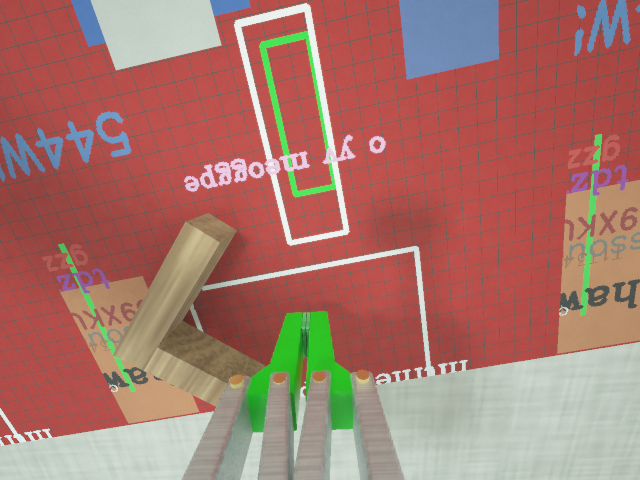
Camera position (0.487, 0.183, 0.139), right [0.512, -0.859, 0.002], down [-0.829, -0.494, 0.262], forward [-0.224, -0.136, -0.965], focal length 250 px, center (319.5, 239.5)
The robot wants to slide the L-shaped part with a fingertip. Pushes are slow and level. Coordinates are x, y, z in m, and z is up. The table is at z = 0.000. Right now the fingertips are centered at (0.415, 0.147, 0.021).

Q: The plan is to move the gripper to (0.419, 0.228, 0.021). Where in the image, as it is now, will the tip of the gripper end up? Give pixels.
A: (170, 245)

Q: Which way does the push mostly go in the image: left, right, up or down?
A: left

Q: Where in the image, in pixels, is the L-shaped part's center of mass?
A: (194, 327)

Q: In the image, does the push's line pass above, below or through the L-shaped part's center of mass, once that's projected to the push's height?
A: Above it

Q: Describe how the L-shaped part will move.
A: It slides, and turns counterclockwise by about 25° (seen from above).

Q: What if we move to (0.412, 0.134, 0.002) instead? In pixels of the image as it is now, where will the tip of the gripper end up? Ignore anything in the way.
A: (324, 321)

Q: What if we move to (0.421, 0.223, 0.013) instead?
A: (189, 244)

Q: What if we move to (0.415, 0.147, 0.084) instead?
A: (298, 452)
